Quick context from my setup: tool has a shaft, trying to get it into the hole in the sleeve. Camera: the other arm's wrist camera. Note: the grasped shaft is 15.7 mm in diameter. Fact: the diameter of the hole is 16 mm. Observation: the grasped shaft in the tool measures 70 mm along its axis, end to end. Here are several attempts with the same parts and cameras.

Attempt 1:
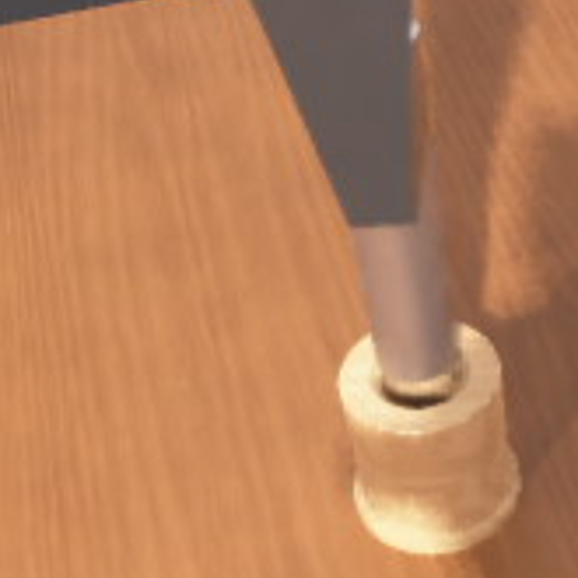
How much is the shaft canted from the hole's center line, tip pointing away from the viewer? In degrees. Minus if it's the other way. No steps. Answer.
0
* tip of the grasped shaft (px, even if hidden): [417, 361]
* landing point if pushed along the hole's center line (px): [419, 372]

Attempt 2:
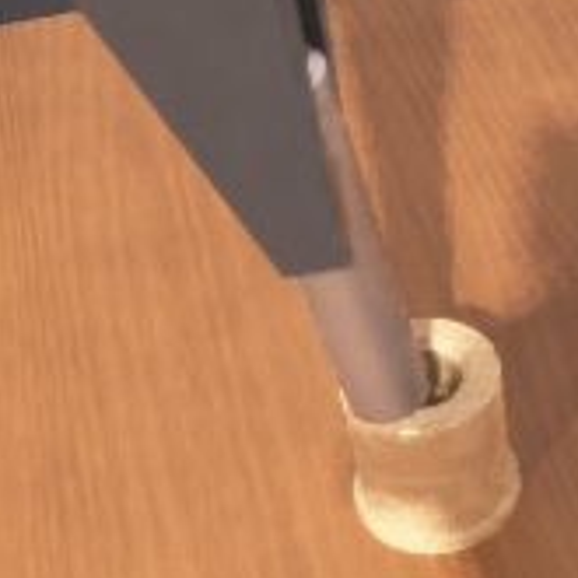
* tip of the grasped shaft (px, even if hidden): [391, 400]
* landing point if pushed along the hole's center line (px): [392, 409]

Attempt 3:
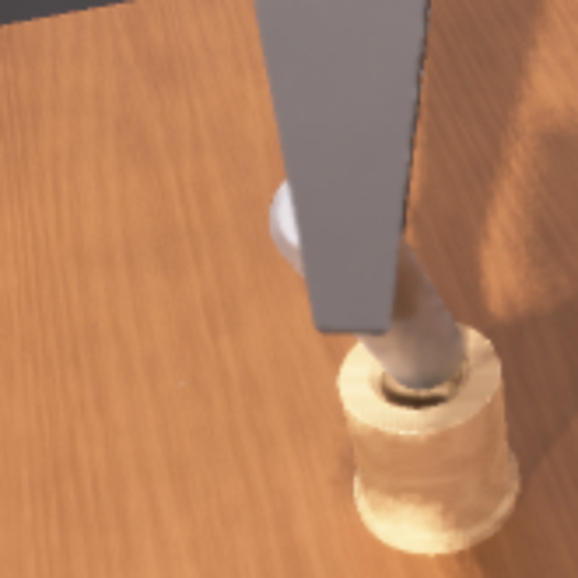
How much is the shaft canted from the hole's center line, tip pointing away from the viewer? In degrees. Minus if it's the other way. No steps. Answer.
29
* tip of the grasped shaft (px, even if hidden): [425, 353]
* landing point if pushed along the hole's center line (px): [427, 368]

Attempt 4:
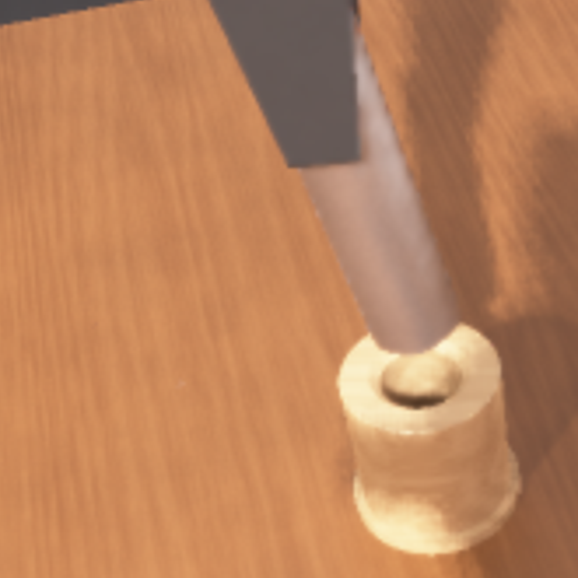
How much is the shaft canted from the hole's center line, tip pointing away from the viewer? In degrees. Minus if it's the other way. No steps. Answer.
-4
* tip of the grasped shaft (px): [419, 331]
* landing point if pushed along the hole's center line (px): [434, 429]

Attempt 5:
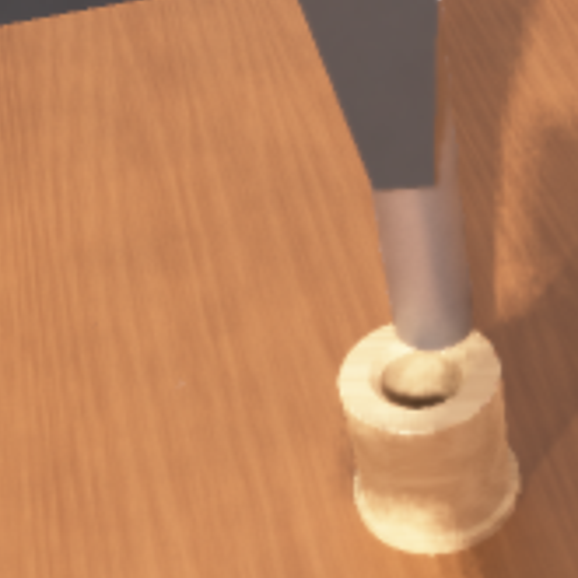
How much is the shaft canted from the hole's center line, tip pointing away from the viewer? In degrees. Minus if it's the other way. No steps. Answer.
-3
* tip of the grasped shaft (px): [435, 332]
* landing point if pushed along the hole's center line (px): [436, 338]

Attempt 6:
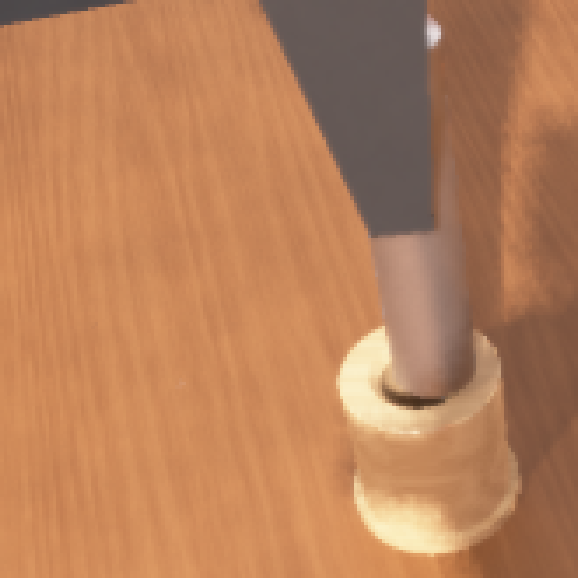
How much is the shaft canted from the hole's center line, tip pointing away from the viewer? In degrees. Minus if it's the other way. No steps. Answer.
-2
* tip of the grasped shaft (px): [436, 376]
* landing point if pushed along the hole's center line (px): [437, 387]

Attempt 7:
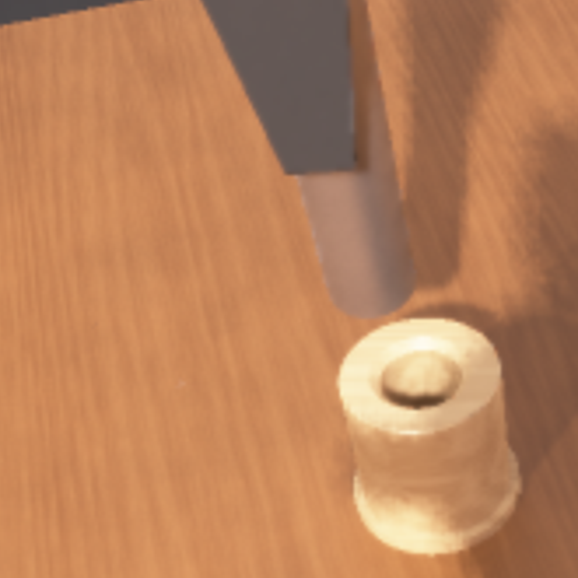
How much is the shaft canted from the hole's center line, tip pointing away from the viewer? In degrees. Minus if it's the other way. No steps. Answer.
9
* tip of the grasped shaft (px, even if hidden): [373, 290]
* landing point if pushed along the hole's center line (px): [388, 373]

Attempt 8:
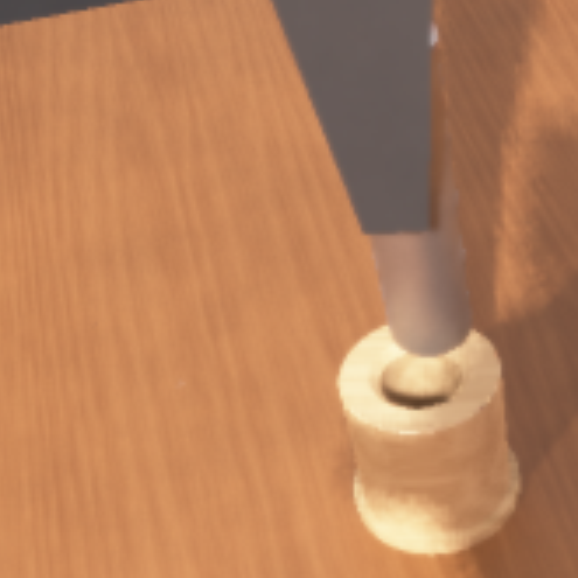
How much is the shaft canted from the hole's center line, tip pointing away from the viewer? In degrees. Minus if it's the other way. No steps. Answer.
9
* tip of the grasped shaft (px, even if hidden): [431, 330]
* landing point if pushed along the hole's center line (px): [435, 354]
